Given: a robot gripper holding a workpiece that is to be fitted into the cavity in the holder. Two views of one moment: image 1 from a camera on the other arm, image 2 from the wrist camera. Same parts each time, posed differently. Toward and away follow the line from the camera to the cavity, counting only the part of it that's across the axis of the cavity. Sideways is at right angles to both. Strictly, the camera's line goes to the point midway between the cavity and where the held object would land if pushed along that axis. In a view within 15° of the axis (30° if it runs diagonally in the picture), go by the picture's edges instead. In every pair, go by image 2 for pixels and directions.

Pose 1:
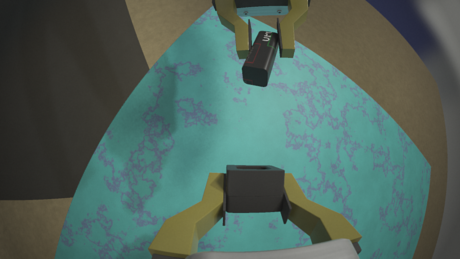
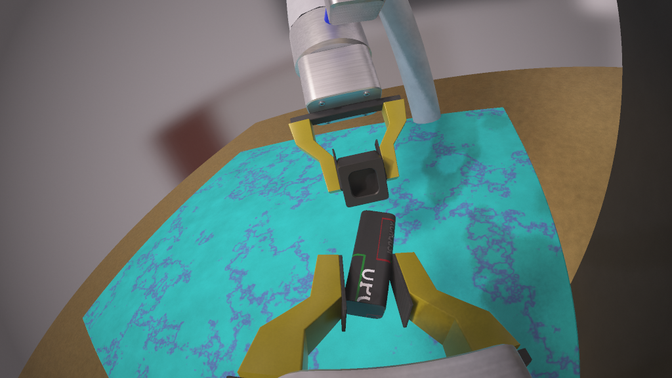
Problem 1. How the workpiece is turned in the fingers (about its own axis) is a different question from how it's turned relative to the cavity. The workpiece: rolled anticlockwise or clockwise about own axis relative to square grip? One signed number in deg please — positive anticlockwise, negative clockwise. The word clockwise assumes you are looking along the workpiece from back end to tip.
2.9

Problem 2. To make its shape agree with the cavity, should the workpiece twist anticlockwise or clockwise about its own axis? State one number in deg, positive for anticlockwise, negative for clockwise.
13.5

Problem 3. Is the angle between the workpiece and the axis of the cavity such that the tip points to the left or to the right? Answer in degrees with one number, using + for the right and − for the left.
21.1
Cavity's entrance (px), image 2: (364, 183)
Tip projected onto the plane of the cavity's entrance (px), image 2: (363, 183)

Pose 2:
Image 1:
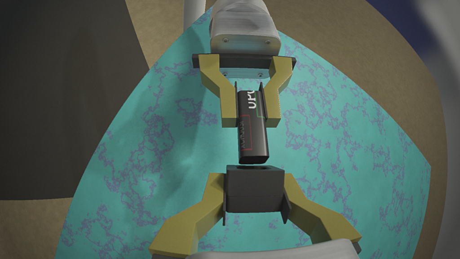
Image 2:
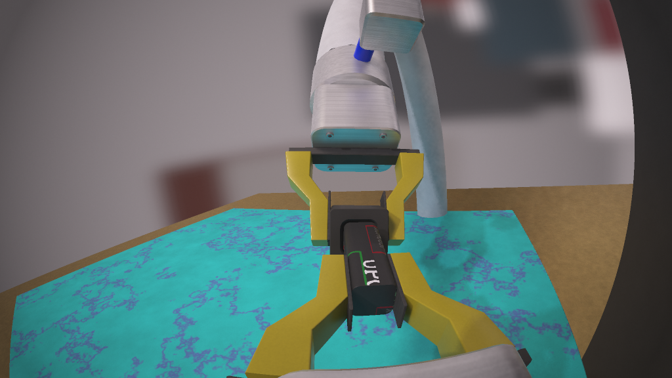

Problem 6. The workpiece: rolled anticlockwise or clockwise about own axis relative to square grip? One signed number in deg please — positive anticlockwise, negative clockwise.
0.0

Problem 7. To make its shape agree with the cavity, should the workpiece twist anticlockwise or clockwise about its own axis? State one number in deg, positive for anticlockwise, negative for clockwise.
0.0

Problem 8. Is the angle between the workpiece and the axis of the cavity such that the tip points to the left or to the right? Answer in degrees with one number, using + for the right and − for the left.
-1.8
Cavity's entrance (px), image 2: (359, 238)
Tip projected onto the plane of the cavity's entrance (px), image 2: (359, 234)
